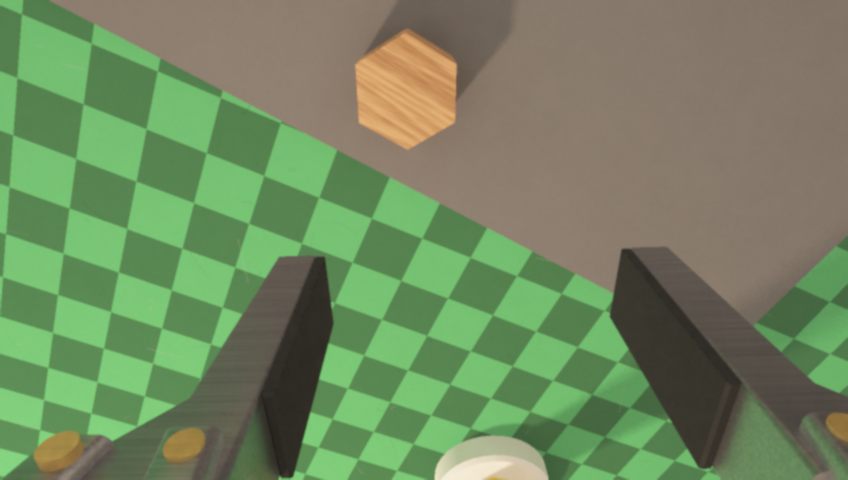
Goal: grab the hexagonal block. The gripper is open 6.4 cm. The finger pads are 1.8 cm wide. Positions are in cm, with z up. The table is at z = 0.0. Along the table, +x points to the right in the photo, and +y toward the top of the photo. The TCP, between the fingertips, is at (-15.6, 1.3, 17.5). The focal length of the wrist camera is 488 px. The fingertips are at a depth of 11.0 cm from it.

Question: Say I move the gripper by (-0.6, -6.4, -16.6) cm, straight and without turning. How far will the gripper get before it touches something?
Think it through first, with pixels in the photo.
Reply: Path of the gripper's tip: (472, 286) to (430, 228)
Height above the table: 17.5 cm to 0.9 cm
Nothing is in the way.
Answer: All the way

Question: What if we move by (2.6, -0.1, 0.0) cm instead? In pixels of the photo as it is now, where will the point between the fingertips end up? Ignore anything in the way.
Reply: (588, 288)

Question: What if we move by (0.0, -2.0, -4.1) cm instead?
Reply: (457, 271)
